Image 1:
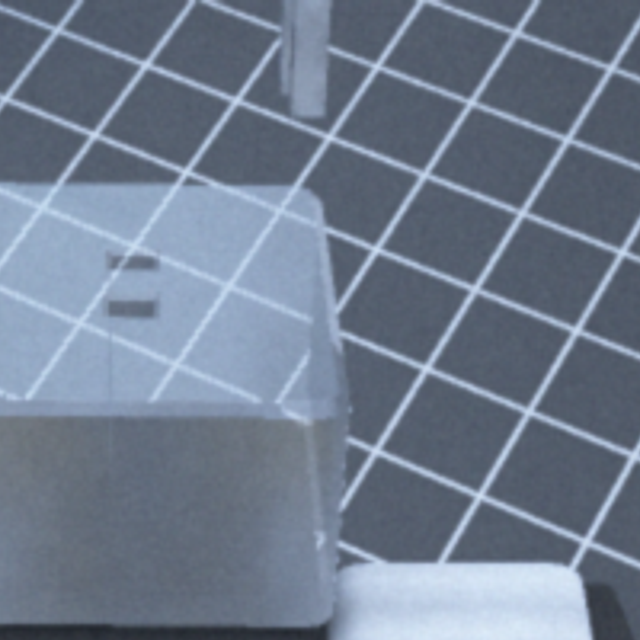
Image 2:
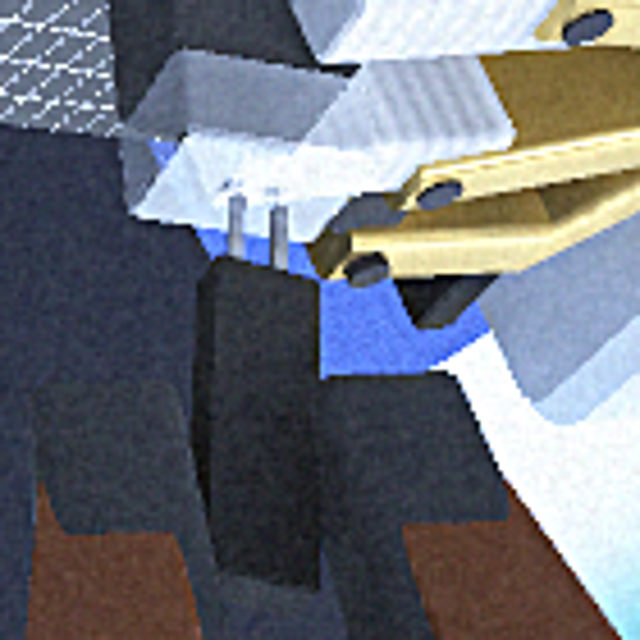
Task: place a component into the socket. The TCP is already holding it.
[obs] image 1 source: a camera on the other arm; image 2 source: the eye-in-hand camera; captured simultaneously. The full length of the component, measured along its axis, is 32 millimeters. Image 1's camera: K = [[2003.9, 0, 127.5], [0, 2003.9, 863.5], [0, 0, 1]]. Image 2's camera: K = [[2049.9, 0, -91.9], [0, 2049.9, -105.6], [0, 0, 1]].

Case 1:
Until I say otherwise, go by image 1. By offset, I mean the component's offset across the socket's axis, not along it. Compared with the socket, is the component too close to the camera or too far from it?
Too far
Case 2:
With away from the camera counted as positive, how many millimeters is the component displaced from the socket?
3 mm
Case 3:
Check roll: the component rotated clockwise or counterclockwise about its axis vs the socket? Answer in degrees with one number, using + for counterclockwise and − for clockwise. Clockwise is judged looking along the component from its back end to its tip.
3
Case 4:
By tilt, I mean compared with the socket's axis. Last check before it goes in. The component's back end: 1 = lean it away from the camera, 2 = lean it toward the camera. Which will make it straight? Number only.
2
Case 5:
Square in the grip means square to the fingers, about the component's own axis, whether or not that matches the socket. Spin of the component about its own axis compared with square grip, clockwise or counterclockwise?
clockwise
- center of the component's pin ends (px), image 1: (300, 101)
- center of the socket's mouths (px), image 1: (131, 281)
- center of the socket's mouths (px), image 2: (252, 189)
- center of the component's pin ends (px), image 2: (258, 203)
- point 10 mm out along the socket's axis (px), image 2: (268, 298)
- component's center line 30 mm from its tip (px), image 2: (252, 567)
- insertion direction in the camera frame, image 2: [-0.02, -0.75, 0.66]
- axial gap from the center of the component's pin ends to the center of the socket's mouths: 5 mm
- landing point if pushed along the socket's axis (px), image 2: (250, 149)
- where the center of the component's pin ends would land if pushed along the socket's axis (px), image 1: (291, 250)
